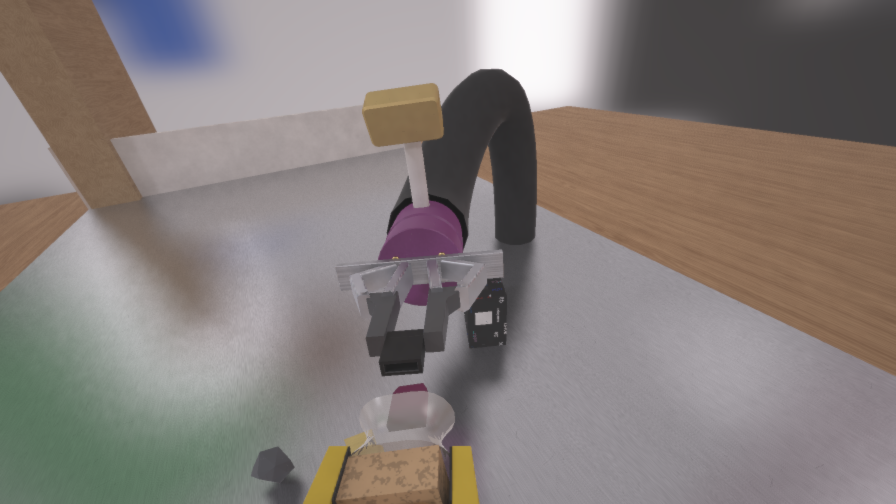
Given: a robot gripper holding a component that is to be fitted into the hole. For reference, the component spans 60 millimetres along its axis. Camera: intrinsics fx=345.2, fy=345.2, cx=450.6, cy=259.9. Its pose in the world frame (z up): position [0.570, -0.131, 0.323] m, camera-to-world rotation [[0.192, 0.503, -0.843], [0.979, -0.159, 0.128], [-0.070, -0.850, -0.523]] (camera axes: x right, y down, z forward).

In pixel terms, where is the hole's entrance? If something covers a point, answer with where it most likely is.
(400, 367)

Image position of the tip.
(411, 386)

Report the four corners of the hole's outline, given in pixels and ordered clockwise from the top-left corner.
(383, 365), (416, 362), (418, 370), (385, 372)

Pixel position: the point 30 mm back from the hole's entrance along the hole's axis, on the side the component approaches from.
(390, 421)

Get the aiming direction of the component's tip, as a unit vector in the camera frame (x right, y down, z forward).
[0.00, -0.41, 0.91]

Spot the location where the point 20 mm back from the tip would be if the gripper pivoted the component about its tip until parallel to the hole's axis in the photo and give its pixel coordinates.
(405, 425)

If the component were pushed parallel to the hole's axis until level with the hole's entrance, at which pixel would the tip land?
(414, 369)

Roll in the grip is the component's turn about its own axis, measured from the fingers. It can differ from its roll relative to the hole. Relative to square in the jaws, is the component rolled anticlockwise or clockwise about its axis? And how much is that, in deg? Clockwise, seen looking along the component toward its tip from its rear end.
anticlockwise, 10 degrees

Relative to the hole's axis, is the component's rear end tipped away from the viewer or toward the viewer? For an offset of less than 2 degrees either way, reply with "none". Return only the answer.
none

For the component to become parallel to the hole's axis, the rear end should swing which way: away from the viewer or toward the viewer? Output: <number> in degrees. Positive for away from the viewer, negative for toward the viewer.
-1

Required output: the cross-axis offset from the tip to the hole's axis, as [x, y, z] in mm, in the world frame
[-1.3, -5.7, 1.4]

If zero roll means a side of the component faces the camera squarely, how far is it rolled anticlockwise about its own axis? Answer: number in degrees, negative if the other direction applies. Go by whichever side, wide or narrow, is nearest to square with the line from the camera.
+19

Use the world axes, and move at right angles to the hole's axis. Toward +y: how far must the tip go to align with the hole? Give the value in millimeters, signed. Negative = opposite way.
-5.7

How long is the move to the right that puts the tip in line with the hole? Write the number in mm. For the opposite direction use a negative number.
-6.0

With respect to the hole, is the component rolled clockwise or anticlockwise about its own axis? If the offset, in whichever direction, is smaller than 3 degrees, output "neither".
anticlockwise

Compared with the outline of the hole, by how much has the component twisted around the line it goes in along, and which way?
Anticlockwise, 5°.
